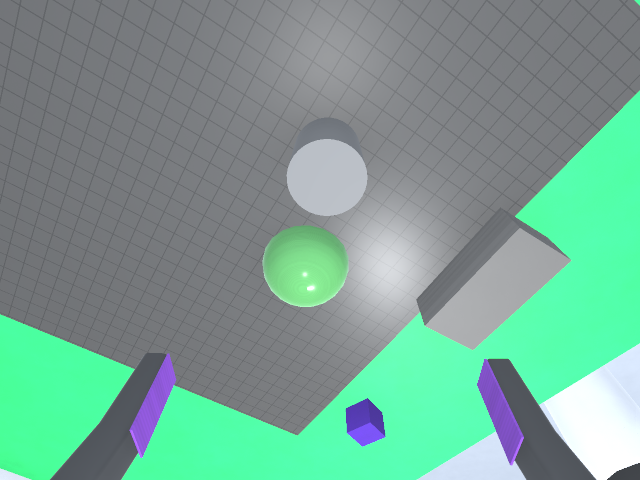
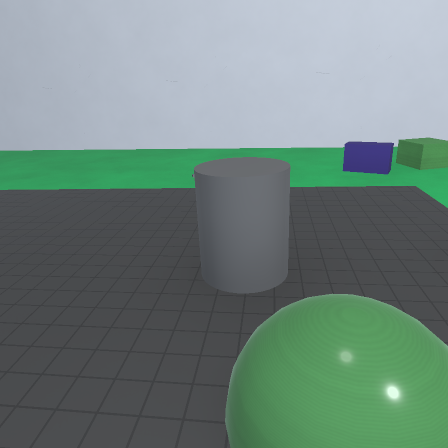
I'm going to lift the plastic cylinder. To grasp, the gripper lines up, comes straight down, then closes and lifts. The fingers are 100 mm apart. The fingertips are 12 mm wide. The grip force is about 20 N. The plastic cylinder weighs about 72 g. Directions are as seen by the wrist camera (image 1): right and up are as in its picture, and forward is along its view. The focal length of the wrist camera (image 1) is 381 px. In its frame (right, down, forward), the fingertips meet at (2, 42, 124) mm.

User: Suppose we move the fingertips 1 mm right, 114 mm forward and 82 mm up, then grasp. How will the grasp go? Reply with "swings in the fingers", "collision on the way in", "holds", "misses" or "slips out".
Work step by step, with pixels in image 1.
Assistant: Open fingertips: (244, 175) and (404, 176)
Their height above the table: 22 mm
Way in: clear.
The fingers overlap it by 32 mm from their tips.
Width at the pads: 42 mm
Once gripped, the pads press on it about 10° from head-on.
Weight: about 72 g
Center of mass: (327, 163), 10 mm horizontally from the middle of where it's gripped
The pads can hold that.
Answer: holds
